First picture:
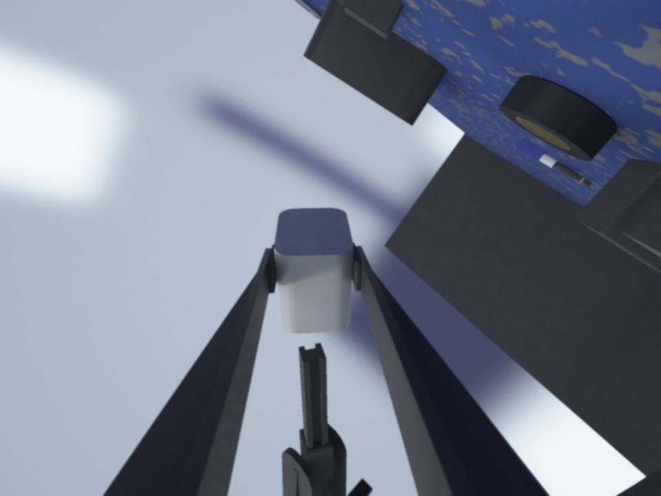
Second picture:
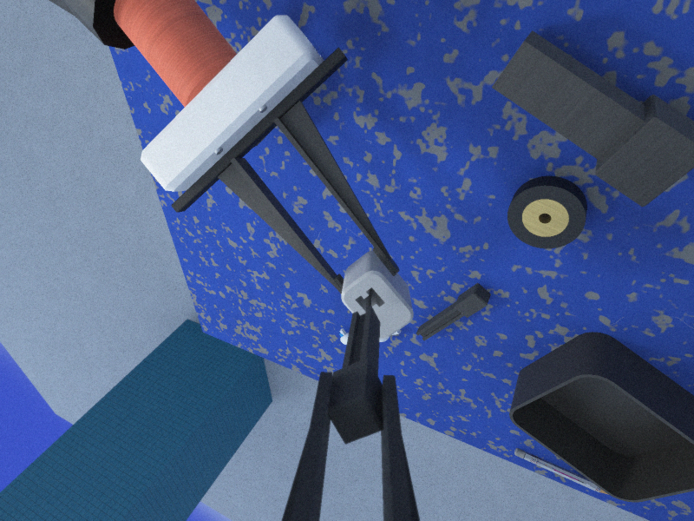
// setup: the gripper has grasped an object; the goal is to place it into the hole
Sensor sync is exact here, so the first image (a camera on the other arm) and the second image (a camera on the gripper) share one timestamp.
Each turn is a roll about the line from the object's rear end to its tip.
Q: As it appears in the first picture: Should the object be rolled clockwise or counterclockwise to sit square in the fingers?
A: Counterclockwise
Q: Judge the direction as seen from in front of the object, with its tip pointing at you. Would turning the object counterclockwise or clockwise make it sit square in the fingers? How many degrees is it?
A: 29 degrees counterclockwise
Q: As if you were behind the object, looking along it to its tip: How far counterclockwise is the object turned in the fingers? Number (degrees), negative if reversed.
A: 29
